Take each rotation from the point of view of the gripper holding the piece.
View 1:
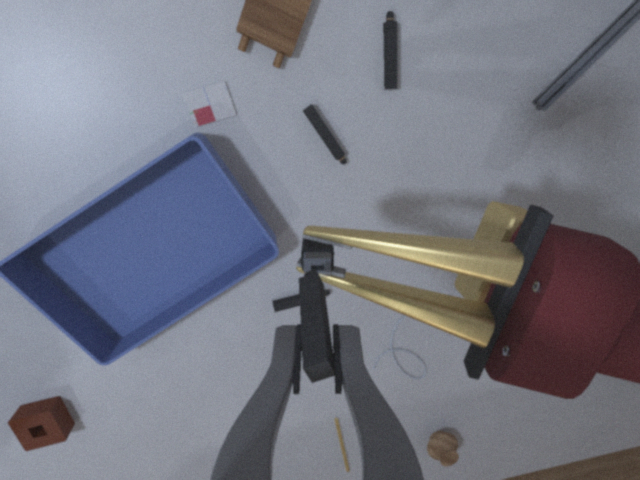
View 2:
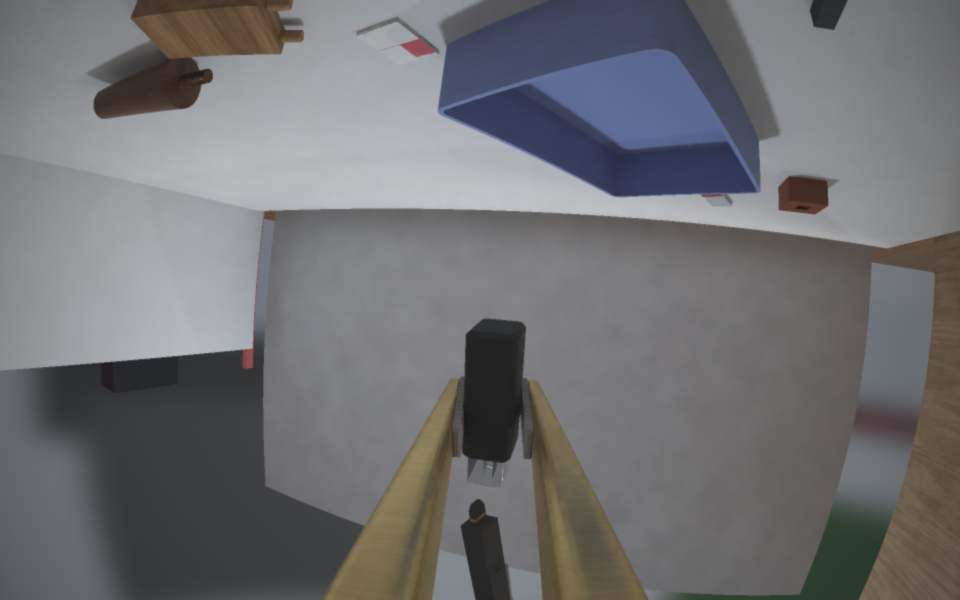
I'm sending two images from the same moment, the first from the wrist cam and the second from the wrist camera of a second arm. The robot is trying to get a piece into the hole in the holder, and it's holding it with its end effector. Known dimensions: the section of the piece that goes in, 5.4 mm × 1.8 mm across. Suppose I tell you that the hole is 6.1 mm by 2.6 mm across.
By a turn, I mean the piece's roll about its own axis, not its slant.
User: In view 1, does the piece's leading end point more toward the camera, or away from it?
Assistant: Away
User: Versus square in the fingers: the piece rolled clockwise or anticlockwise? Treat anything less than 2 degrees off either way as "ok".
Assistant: Anticlockwise
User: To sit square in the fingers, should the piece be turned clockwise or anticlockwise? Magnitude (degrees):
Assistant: Clockwise, 21.6 degrees
